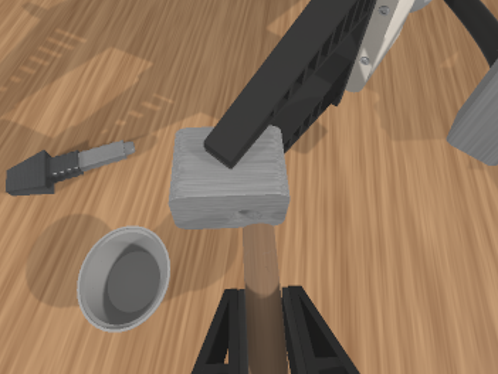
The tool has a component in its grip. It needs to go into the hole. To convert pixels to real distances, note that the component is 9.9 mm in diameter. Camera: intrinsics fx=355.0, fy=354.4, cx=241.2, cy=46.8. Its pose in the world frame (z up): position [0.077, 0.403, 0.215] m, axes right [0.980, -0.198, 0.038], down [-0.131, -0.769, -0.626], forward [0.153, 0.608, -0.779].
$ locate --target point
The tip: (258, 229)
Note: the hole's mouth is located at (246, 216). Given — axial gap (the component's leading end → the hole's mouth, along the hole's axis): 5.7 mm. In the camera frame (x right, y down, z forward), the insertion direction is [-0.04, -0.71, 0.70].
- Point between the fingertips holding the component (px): (263, 307)
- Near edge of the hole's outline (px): (246, 210)
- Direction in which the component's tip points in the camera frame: [-0.04, -0.71, 0.70]
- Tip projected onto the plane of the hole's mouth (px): (256, 210)
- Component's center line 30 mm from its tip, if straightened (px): (267, 356)

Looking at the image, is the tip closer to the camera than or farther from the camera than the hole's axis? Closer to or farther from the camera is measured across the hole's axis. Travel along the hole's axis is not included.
Closer

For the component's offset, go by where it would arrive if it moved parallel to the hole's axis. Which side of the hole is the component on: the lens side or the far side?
the lens side

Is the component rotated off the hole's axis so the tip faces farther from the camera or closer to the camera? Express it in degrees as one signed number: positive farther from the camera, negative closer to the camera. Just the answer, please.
0

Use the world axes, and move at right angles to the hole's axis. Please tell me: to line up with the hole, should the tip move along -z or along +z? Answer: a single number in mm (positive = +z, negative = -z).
-5

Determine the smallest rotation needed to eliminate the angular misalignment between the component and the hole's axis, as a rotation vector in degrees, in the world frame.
[0, 0, 0]

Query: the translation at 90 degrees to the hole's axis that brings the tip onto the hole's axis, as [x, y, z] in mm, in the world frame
[-3.2, -0.1, -5.1]

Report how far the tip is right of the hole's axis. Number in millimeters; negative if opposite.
3

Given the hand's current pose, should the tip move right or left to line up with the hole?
Left

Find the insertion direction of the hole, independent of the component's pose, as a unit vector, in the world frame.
[0.16, 0.98, -0.11]
